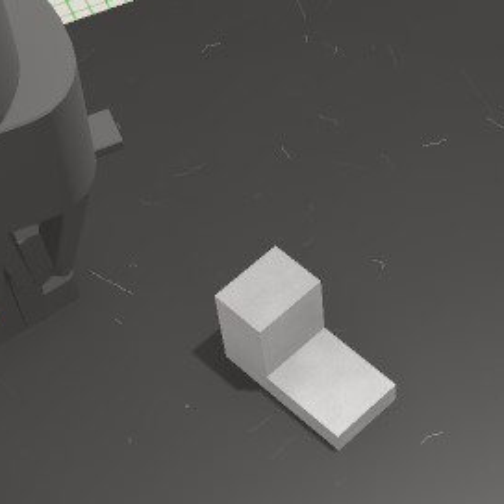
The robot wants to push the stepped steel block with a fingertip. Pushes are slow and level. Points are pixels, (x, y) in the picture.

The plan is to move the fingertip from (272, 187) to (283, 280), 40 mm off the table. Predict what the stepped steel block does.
It slides along with almost no turn.
